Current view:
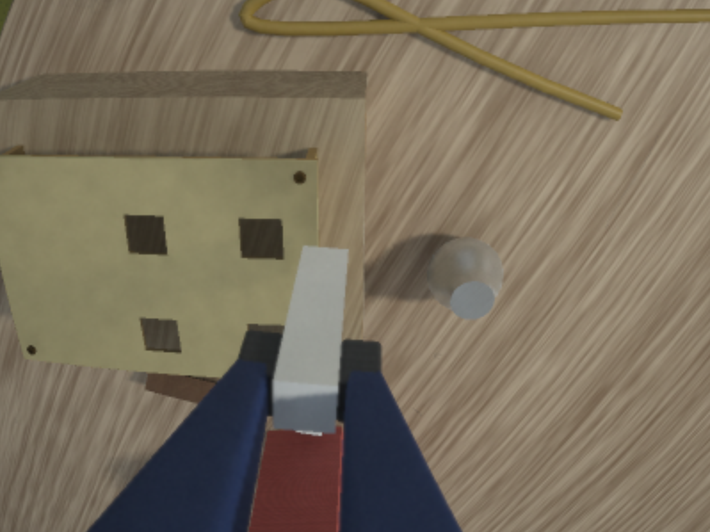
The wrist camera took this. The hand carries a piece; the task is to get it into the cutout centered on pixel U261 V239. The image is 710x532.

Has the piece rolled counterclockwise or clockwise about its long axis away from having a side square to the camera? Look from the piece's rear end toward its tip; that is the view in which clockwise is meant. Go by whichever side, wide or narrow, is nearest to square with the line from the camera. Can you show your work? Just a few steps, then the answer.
Across its tip, its midline runs from (302, 265) to (346, 269)
Square to the camera, that would run from (302, 264) to (346, 271)
So it's rolled about 4° counterclockwise
Answer: counterclockwise

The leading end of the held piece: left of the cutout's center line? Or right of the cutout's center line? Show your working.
Tip at (324, 267), cutout at (261, 239)
Gap along the axis ≈ 17.0 mm
Pushed straight in, it lands at (328, 243)
Its miss has a component of 65.8 px right
Scale that way ≈ 3.12 px/mm
Offset = 65.8 / 3.12 = 21.1 mm
Answer: right
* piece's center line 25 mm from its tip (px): (318, 311)
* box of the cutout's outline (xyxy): [238, 218, 283, 259]
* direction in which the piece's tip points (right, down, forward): [-0.04, -0.33, 0.94]
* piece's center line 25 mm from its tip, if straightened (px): (318, 311)
